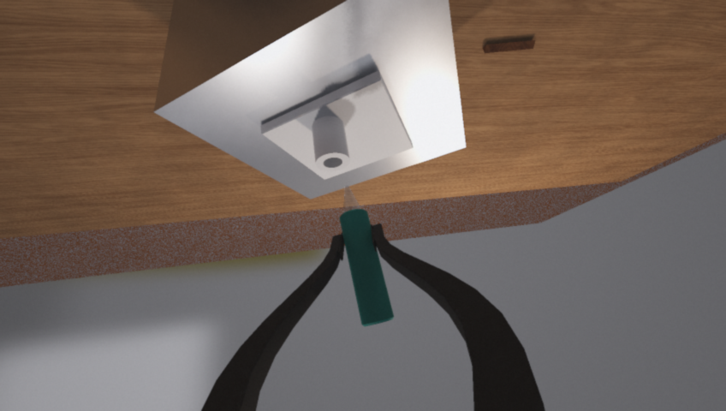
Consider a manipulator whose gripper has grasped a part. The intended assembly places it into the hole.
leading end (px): [346, 186]
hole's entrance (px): [332, 162]
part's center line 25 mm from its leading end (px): [355, 225]
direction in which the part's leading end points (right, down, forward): [-0.22, -0.90, 0.38]
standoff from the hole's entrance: 17.7 mm
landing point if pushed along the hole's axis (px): [342, 160]
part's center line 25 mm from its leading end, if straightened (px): [352, 226]

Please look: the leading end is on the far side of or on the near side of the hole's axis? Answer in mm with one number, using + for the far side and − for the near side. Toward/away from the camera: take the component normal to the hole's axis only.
-0.8

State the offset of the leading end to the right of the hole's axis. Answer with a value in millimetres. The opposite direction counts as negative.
6.2

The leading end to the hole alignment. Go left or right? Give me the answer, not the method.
left

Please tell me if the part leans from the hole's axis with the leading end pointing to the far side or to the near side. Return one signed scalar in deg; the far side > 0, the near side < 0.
0

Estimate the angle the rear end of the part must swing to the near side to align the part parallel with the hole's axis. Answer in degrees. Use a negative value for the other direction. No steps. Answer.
0

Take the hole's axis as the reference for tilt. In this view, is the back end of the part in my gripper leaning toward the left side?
No
